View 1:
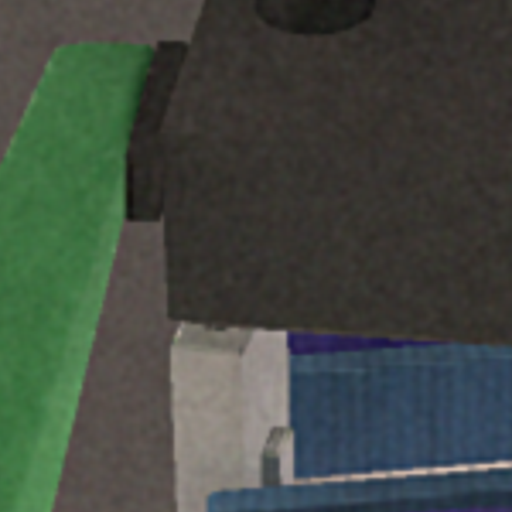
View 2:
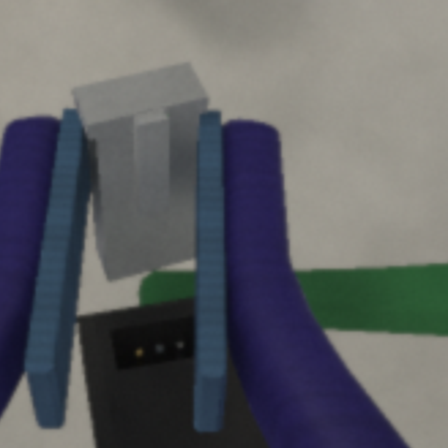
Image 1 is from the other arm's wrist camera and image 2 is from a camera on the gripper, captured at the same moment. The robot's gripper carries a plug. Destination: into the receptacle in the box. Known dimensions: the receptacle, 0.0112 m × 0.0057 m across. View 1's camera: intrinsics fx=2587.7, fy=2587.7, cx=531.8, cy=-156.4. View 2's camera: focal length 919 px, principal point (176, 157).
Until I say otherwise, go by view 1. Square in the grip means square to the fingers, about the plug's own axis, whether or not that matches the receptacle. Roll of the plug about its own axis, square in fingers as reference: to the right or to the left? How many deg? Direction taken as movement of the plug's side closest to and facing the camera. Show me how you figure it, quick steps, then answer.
Across its tip, its midline runs from (194, 295) to (264, 306)
Square in the fingers, that would run from (192, 303) to (265, 298)
So it's rolled about 20° to the left
Answer: 20° left
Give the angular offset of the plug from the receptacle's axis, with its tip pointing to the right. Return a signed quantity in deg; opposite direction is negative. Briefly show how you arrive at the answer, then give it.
Tip at (229, 301)
10 mm back along its center line: (232, 413)
If it were straight, that would be at (233, 413)
The difference has a component of 0.6 px to the left
At about 14.26 px/mm, that's 0.6 / 14.26 = 0.0 mm
Its tail end leans asin(0.0 / 10) = 0° that way
Answer: 0
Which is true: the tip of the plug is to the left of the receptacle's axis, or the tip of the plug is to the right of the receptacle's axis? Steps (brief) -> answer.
Tip at (229, 301), receptacle at (317, 204)
Gap along the axis ≈ 9.0 mm
Pushed straight in, it lands at (225, 195)
Its miss has a component of 91.8 px to the left
Scale that way ≈ 15.01 px/mm
Offset = 91.8 / 15.01 = 6.1 mm
Answer: left
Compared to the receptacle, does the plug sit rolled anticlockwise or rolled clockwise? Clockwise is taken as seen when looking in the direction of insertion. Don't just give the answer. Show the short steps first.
Across its tip, its midline runs from (194, 295) to (264, 306)
Matched to the receptacle, that would run from (193, 298) to (265, 303)
So it's rolled about 8° anticlockwise
Answer: anticlockwise
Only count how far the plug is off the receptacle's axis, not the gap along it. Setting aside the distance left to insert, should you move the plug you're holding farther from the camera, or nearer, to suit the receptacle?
Nearer
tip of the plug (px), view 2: (145, 255)
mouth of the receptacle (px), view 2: (159, 342)
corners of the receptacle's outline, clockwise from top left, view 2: (109, 330), (200, 314), (210, 354), (116, 370)
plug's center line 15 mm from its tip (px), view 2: (142, 168)
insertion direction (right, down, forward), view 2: [-0.01, 0.69, 0.73]
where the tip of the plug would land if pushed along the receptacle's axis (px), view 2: (147, 299)
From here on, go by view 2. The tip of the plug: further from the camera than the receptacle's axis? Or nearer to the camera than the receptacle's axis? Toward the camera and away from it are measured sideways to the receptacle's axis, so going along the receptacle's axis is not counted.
further
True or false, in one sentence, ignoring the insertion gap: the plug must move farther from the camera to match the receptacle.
False, it must not move farther from the camera.
